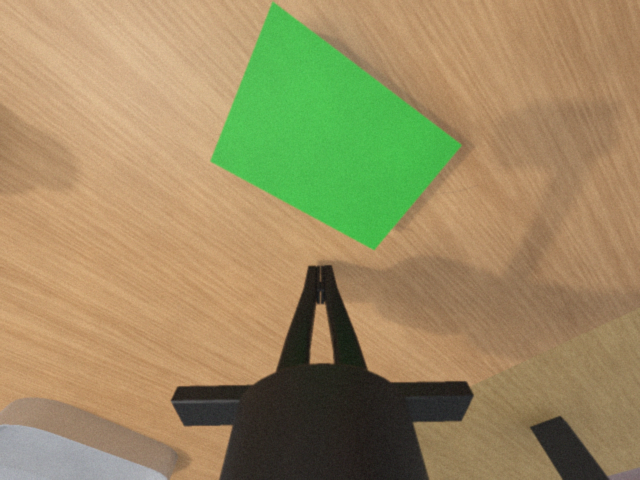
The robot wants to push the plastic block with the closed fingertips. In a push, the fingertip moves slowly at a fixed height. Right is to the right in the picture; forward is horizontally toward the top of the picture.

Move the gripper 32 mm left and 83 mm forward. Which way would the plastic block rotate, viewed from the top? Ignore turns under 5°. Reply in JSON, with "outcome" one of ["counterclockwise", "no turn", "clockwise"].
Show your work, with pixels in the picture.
The push goes from (320, 272) to (252, 129).
In the picture, it goes mostly up.
The center of mass is at (332, 145).
The push's line passes left of the center of mass.
Pushing up, left of the center of mass, turns it clockwise.
Answer: {"outcome": "clockwise"}

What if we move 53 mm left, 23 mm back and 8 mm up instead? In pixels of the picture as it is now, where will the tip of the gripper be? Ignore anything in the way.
(237, 308)

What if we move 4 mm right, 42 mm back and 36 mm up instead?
(328, 367)

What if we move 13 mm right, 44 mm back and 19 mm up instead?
(341, 345)

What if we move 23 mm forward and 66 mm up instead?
(322, 333)

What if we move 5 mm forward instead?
(320, 265)
